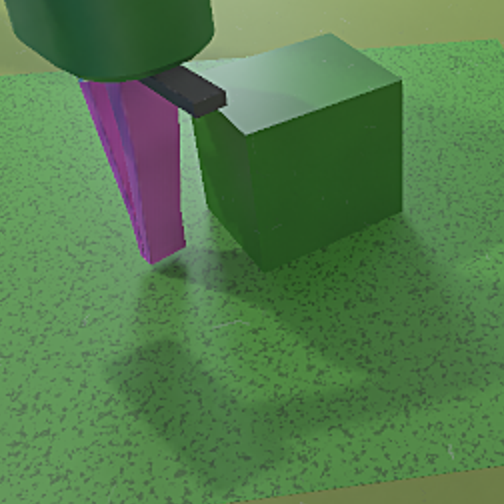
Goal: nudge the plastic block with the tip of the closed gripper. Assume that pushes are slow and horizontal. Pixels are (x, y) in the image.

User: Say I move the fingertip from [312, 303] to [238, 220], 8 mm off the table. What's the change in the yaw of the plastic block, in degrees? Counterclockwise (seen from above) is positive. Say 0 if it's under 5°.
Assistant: -43
